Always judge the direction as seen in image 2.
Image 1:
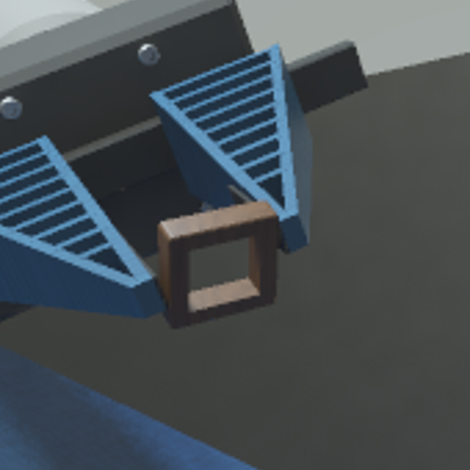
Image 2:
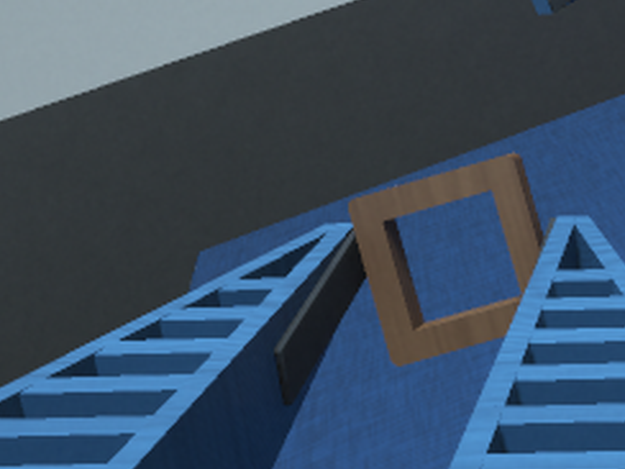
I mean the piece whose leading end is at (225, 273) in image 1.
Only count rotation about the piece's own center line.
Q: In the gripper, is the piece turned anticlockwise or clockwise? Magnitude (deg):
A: 14° anticlockwise
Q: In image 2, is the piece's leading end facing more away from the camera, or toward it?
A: Away
